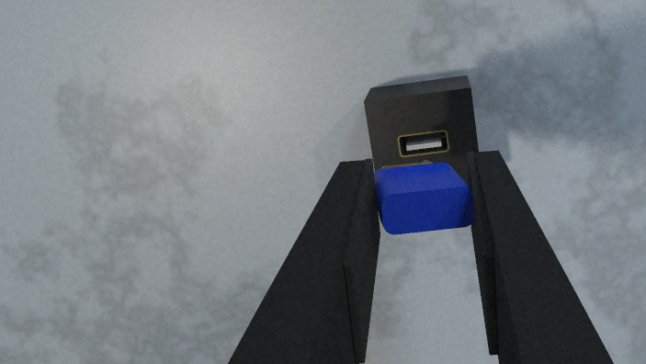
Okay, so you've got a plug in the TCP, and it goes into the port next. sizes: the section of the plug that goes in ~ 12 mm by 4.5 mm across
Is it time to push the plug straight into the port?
Not yet. Tilt the plug's back end 7° to the left and 7° toward the bottom of the picture, pivoting on its tip. Twist it 3° anticlockwise, as seen from its back end. Shift the plug 3.3 mm to the right and 0.7 mm toward the top of the picture. Then guide it straight in.
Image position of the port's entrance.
(423, 143)
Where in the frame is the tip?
(408, 173)
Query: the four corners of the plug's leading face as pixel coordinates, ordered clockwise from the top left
(382, 166), (432, 161), (434, 179), (383, 184)
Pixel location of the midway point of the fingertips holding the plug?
(422, 193)
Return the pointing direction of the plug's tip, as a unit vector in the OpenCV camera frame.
[-0.11, -0.11, 0.99]
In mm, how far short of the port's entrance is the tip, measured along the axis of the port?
Hard to tell from nearly end-on: probably 23 to 43 mm. A side view would settle it.
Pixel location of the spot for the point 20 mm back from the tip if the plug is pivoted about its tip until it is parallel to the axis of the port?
(404, 200)
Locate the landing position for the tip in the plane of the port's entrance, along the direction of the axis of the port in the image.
(411, 146)
